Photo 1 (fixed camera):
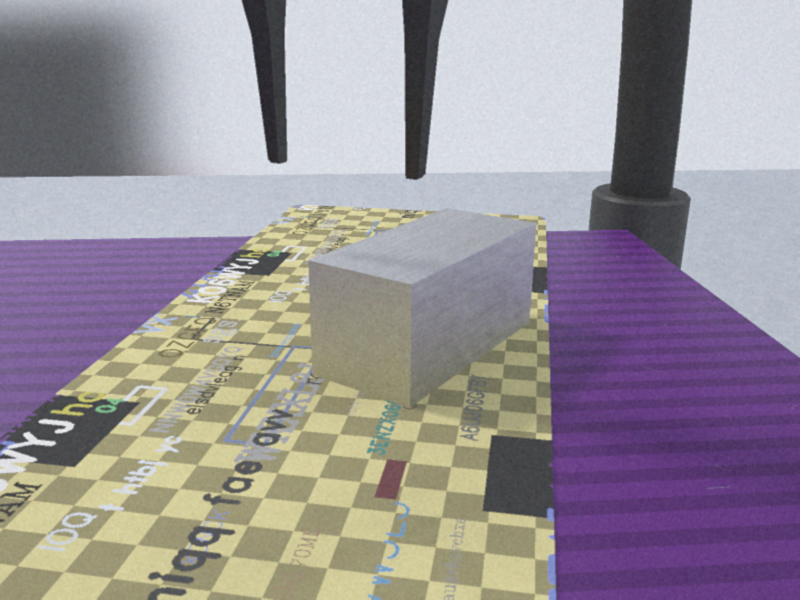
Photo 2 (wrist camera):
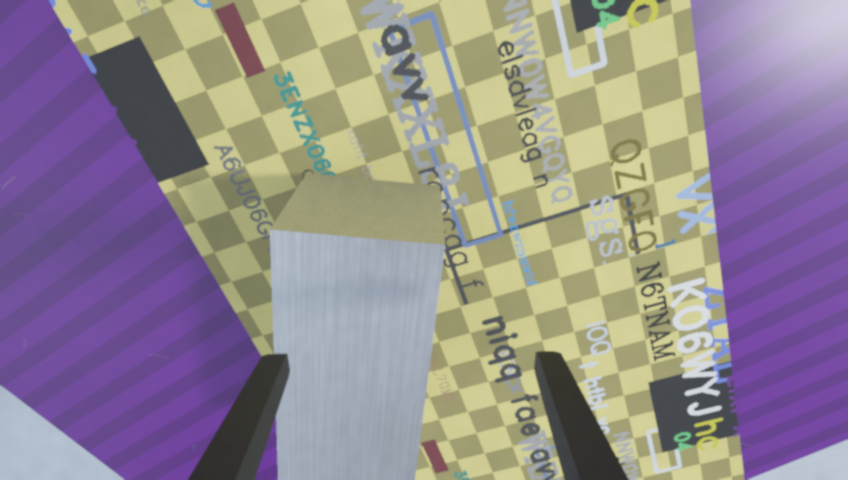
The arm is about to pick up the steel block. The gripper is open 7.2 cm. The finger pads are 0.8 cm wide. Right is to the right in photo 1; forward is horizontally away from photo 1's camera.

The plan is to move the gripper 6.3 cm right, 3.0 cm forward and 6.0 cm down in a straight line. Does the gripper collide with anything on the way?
Yes
